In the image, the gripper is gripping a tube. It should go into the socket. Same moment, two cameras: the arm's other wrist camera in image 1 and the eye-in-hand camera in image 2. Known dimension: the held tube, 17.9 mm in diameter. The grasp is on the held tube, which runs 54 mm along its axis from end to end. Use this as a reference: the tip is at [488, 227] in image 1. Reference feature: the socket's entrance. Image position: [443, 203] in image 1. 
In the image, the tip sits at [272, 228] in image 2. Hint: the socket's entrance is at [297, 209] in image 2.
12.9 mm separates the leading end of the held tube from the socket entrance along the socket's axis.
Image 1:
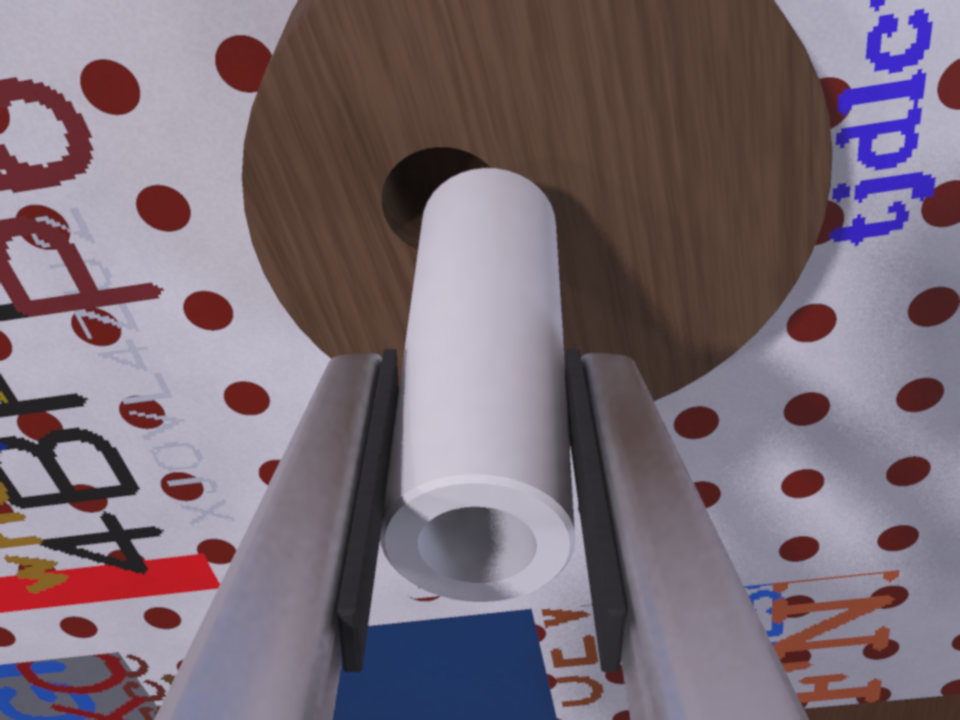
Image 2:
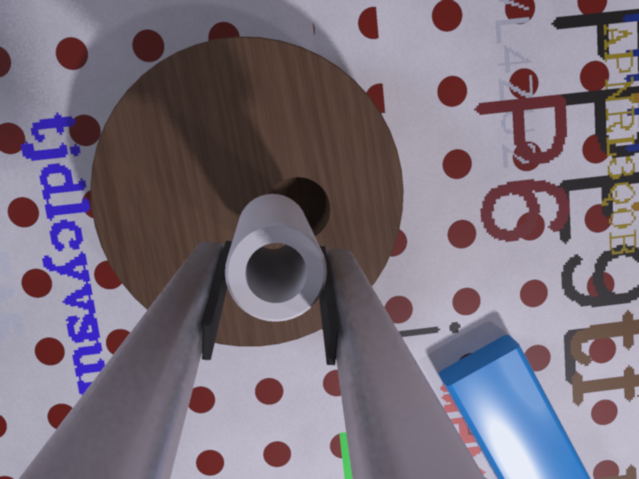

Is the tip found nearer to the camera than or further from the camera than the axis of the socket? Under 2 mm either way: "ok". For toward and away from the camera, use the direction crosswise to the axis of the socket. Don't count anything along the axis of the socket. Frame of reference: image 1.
Nearer

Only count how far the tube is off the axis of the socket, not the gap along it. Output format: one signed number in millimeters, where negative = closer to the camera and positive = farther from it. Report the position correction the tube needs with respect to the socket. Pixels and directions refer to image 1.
3.9
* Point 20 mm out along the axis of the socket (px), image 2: [299, 219]

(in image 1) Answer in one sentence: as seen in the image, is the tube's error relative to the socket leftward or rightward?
Its error is rightward.

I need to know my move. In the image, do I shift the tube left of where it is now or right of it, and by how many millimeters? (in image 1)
Left of it, 6.5 mm

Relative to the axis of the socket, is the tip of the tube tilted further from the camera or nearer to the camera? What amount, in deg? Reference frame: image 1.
Nearer, 0.7 degrees

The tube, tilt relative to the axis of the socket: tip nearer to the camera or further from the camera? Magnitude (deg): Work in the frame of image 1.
Nearer, 0.7 degrees

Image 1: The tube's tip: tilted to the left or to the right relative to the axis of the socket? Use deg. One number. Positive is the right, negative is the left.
1.4

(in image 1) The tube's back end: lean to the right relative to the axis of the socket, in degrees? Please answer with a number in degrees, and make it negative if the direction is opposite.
-1.4

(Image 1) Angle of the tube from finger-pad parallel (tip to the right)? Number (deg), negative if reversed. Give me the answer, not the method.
1.5
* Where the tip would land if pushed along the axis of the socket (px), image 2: [273, 221]
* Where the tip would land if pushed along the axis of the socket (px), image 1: [488, 180]
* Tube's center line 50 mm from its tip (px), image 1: [478, 512]
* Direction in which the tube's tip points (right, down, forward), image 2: [-0.09, -0.16, 0.98]
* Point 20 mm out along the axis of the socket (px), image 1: [438, 280]

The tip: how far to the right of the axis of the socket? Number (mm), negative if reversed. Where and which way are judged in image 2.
-6.9

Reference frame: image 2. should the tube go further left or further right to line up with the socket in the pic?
further right

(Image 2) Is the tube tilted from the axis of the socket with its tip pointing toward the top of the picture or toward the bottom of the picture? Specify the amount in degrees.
Down, 0.6 degrees

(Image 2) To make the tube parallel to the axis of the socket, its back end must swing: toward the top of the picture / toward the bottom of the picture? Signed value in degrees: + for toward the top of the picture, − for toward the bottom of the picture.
-0.6

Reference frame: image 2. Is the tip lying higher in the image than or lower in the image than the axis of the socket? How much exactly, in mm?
Lower, 3.2 mm

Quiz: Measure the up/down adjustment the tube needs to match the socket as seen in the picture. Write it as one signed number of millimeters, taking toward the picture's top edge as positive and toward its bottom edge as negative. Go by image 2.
+3.2 mm
